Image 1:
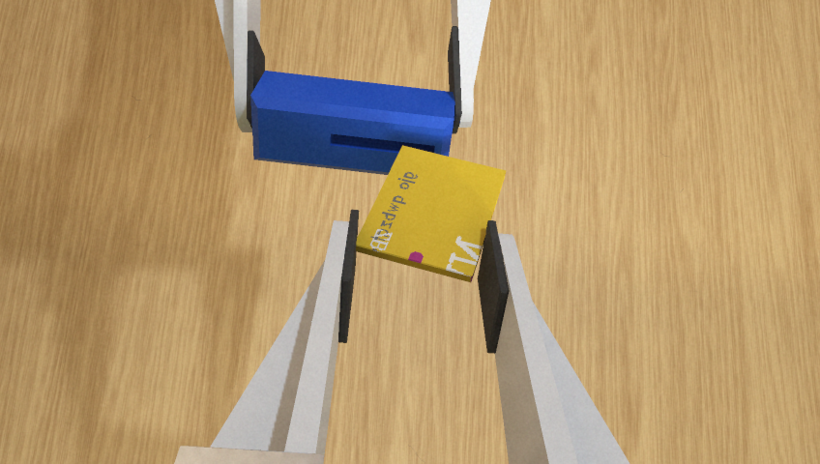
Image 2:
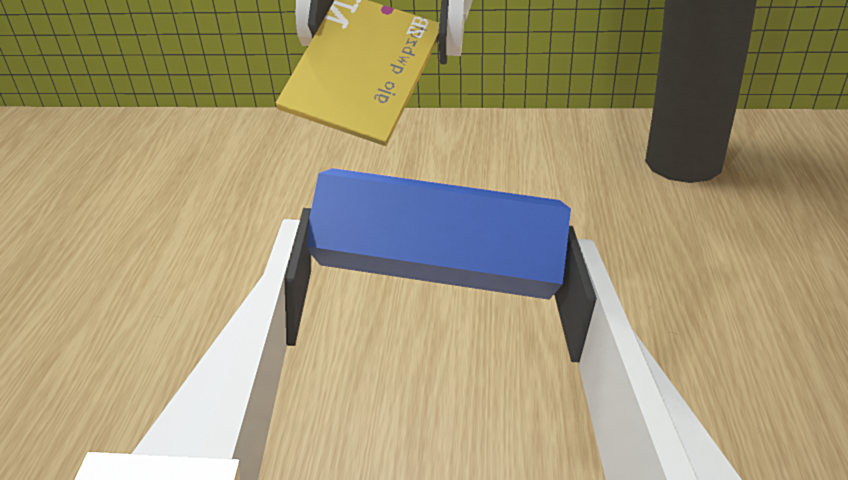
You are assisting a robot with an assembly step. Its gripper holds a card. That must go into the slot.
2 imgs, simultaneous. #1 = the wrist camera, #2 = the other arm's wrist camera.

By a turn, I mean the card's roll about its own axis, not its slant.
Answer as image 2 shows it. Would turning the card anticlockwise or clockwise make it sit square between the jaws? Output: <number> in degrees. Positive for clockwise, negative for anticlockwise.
-2
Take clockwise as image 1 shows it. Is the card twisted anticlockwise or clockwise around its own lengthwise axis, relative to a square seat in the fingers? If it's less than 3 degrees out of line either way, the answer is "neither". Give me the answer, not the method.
neither
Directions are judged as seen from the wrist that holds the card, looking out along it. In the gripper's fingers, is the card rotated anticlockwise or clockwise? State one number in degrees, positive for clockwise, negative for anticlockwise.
-2
